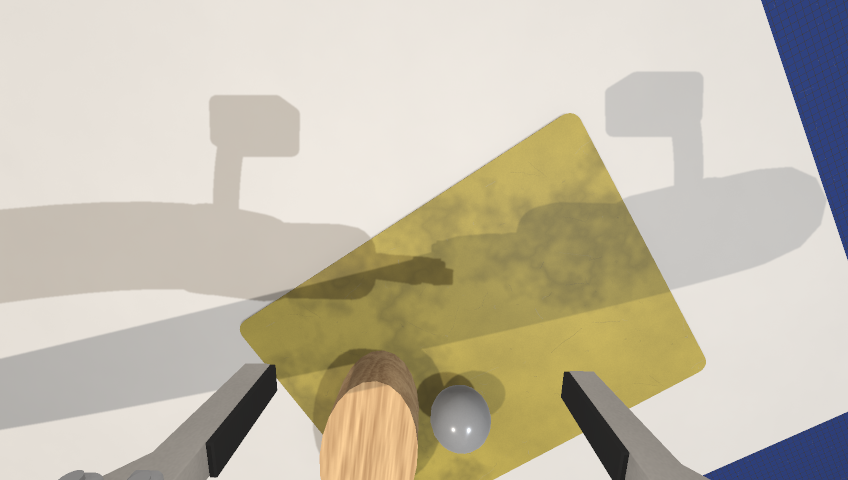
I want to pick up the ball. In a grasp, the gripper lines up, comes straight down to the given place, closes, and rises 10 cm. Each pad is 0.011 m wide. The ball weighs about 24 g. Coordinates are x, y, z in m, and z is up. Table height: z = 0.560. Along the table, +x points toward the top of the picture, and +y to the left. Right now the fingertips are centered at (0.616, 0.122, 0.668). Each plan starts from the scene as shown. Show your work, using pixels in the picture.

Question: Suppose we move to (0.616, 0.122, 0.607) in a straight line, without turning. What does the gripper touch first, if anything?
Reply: Path of the gripper's tip: (419, 380) to (421, 313)
Height above the table: 0.108 m to 0.047 m
Nothing is in the way.
Answer: Nothing

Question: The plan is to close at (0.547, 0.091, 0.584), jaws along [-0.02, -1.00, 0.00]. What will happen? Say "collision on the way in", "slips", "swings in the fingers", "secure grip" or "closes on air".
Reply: Open fingertips: (387, 392) and (546, 396)
Their height above the table: 0.024 m
Way in: a finger hits the oval block at (382, 412).
Answer: collision on the way in
